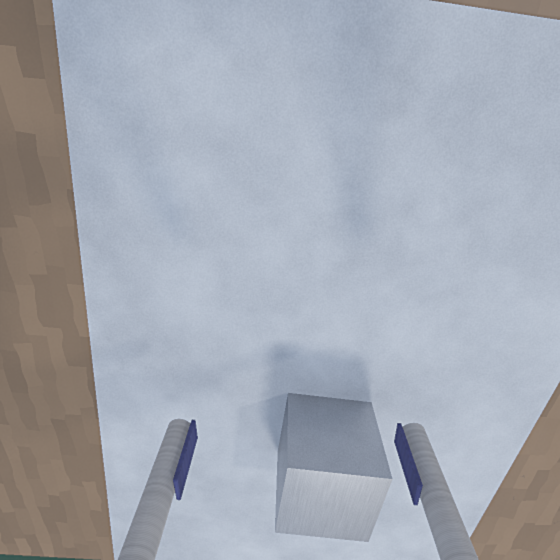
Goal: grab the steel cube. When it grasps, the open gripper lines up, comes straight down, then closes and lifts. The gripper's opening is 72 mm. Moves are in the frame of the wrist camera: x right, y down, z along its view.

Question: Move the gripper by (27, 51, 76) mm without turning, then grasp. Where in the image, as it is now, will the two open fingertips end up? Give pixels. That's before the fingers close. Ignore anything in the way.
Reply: (274, 465) and (401, 467)

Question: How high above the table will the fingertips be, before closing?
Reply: 25 mm

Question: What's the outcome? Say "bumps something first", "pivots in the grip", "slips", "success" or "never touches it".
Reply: success
